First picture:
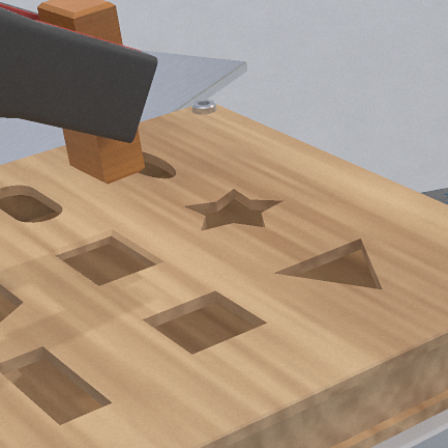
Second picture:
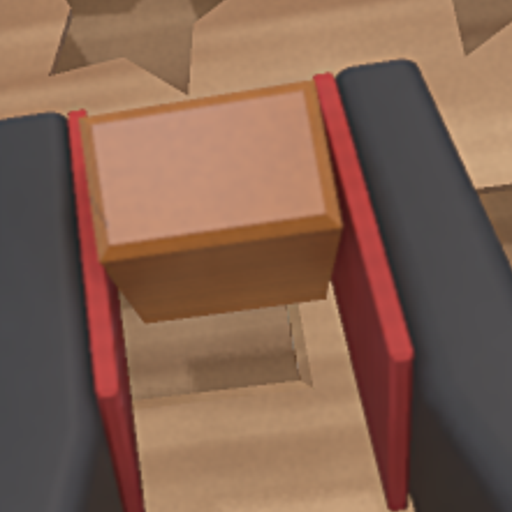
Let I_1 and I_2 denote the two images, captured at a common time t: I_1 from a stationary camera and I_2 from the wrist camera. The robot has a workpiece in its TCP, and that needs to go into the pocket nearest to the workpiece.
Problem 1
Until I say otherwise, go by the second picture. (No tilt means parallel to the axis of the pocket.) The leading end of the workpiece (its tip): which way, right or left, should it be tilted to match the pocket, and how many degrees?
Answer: Left, 2°
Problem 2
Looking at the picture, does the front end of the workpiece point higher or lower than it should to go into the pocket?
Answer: higher
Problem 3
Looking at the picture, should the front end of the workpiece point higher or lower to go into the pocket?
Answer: lower
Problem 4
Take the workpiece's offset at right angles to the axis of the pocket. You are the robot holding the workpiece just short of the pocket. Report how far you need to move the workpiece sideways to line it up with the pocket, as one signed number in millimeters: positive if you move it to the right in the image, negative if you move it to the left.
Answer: -3.8 mm
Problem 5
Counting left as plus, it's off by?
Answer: -3.8 mm
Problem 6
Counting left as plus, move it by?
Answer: 3.8 mm
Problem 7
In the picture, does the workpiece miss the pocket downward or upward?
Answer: It misses upward in the picture.
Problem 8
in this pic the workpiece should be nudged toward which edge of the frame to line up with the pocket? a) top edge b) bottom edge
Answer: b
